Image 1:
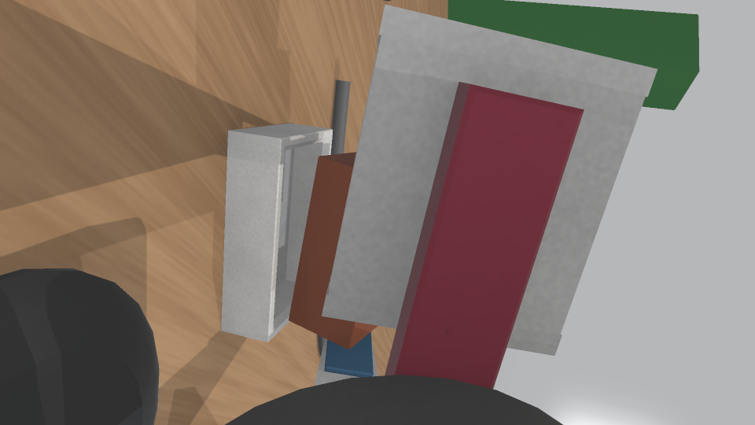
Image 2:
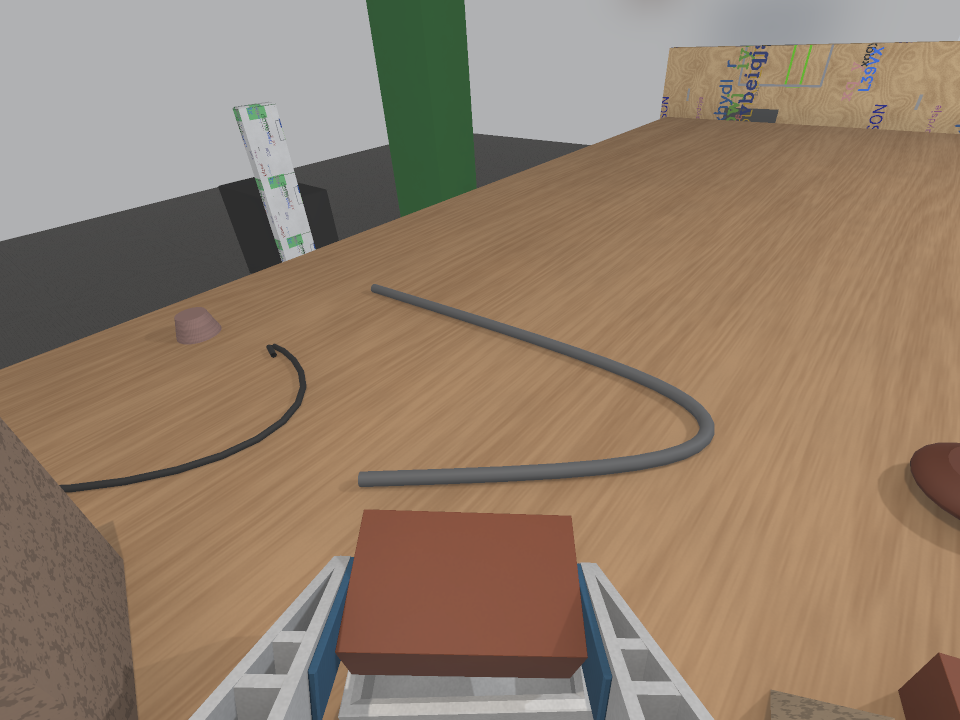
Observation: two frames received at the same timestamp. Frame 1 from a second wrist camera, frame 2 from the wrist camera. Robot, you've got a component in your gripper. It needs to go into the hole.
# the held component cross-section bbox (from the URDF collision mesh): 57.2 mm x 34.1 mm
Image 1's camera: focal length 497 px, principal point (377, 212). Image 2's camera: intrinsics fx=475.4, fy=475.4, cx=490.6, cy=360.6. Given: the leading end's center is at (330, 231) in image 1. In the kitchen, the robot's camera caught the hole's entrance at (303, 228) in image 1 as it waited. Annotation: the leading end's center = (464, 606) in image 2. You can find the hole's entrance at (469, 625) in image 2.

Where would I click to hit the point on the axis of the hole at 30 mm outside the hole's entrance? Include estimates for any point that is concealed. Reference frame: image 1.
(384, 244)

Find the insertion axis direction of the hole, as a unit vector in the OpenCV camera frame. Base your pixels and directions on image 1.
[-0.96, -0.17, 0.23]

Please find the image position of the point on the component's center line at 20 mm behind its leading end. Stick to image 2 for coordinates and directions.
(465, 582)

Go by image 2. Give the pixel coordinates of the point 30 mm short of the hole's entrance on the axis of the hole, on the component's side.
(460, 568)

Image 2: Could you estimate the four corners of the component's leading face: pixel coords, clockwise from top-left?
(374, 544), (557, 550), (569, 678), (351, 674)

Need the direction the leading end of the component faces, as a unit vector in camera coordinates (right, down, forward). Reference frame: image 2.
[-0.05, 0.69, 0.73]

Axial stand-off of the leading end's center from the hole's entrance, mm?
10.2 mm

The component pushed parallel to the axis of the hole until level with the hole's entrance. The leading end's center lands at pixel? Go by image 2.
(467, 624)

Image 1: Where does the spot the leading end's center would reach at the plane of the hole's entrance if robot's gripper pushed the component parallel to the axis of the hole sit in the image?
(303, 226)

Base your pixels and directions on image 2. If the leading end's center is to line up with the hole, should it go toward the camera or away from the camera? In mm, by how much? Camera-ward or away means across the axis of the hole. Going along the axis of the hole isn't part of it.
Toward, 0.4 mm

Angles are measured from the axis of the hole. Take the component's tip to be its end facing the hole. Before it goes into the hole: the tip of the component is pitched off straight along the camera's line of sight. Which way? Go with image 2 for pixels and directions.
Away from the lens

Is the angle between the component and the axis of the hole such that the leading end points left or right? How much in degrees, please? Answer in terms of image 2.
Left, 4°

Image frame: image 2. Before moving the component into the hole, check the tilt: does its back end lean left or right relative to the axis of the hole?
Right

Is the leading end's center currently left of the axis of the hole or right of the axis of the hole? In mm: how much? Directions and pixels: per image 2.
Left, 0.5 mm

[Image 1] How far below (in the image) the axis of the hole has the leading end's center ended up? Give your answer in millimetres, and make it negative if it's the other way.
-0.6

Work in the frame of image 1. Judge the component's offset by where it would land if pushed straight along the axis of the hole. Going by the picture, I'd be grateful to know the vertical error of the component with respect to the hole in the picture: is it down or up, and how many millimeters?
Up, 0.6 mm
